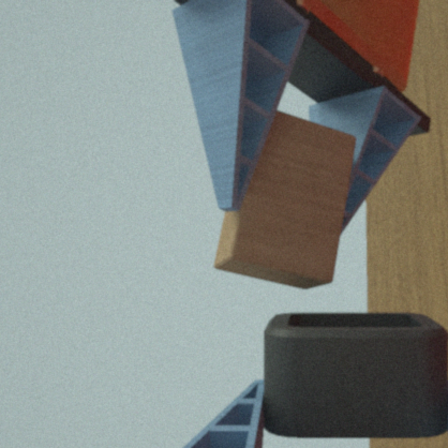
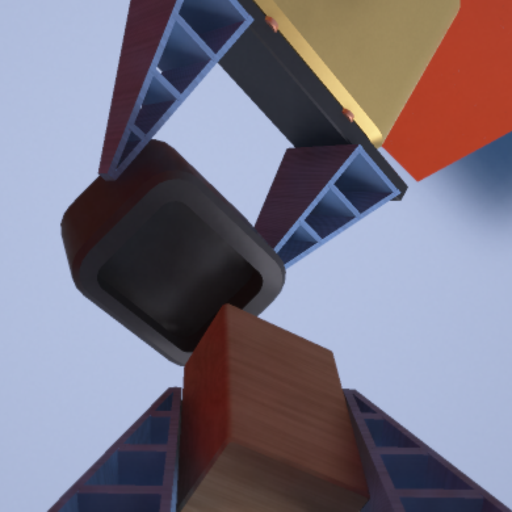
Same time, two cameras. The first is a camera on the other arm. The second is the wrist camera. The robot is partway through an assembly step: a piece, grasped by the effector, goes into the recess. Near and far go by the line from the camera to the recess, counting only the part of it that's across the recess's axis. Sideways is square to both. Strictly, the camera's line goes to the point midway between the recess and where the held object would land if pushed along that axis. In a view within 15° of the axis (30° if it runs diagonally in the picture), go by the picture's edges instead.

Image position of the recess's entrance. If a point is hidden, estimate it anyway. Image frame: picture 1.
(352, 319)

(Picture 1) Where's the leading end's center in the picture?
(271, 275)

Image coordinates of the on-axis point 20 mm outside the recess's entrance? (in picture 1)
(352, 244)

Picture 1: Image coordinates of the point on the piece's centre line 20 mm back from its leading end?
(284, 204)

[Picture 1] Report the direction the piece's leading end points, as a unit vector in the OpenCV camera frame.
[-0.17, 0.96, -0.21]

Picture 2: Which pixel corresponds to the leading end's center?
(258, 359)

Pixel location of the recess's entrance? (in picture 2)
(183, 280)

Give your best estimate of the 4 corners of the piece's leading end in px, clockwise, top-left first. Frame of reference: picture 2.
(225, 303), (331, 351), (288, 411), (185, 367)

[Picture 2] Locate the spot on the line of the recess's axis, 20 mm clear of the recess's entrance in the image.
(208, 326)

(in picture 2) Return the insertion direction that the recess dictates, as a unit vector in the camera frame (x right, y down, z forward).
[-0.28, -0.35, 0.89]

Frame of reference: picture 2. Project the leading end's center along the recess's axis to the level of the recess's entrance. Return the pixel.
(241, 332)

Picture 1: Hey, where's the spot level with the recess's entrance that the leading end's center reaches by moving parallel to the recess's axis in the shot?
(271, 319)

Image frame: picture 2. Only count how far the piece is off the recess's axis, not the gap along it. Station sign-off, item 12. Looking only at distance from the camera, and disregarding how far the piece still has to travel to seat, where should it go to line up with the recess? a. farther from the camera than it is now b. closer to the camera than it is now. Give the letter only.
b

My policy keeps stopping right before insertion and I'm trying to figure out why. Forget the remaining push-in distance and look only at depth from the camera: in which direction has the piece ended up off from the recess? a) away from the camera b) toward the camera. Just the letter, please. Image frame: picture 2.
a

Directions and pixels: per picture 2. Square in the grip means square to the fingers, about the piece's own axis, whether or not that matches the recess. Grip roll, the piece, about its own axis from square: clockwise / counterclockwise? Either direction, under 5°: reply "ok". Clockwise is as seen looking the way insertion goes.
Clockwise

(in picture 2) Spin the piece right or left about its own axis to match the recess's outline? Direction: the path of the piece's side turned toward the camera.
Right

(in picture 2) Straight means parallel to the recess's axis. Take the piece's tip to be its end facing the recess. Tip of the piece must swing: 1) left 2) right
1

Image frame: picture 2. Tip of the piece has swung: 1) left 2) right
2

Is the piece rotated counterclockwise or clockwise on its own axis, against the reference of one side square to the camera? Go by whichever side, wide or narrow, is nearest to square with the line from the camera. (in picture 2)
Clockwise

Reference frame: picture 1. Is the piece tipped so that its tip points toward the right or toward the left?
Its tip points toward the left.

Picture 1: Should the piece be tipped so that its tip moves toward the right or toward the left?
Its tip should move toward the right.
